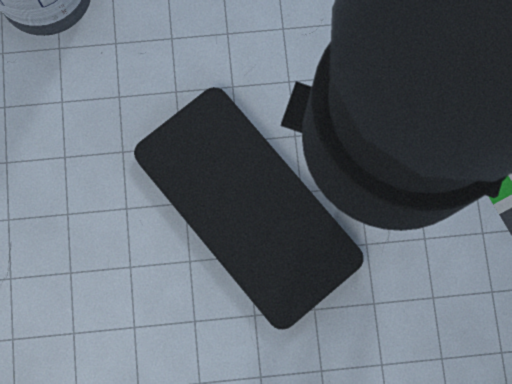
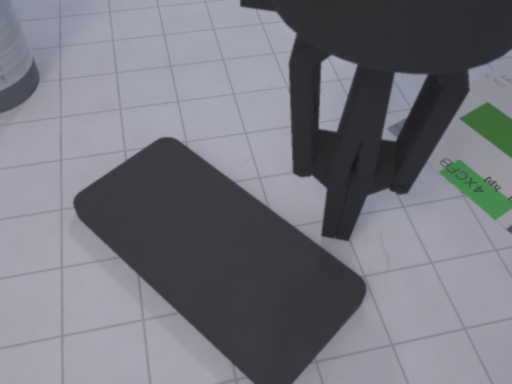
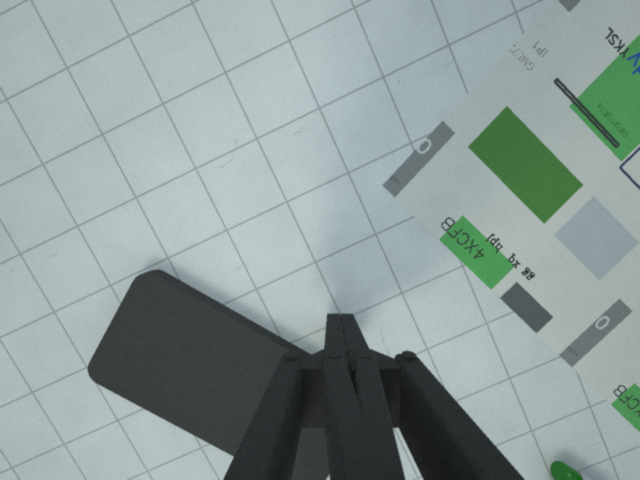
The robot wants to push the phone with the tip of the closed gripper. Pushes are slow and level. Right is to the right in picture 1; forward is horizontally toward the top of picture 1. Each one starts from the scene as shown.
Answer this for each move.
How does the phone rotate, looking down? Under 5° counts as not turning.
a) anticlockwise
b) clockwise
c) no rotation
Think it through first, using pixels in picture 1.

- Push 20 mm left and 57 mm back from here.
Center of mass: (247, 205)
Path: (354, 193) to (322, 291)
Looking along the push, its line passes 56 mm left of the center of mass.
Pushing on the left turns it clockwise.
Answer: b

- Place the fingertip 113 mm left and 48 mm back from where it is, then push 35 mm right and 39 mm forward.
Center of mass: (247, 205)
Path: (156, 277) to (219, 209)
Looking along the push, its line passes 11 mm left of the center of mass.
Pushing on the left turns it clockwise.
Answer: b

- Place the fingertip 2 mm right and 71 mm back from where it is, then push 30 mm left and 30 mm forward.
Center of mass: (247, 205)
Path: (360, 318) to (306, 264)
The line of the push goes through the center of mass.
That leaves almost no lever to turn it.
Answer: c

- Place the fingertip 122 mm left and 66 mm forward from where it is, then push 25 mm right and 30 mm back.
Center of mass: (247, 205)
Path: (146, 84) to (187, 133)
Looking along the push, its line passes 1 mm left of the center of mass.
That leaves almost no lever to turn it.
Answer: c

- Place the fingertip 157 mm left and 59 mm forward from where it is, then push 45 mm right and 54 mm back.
Center of mass: (247, 205)
Path: (87, 94) to (161, 183)
Looking along the push, its line passes 30 mm right of the center of mass.
Pushing on the right turns it counterclockwise.
Answer: a
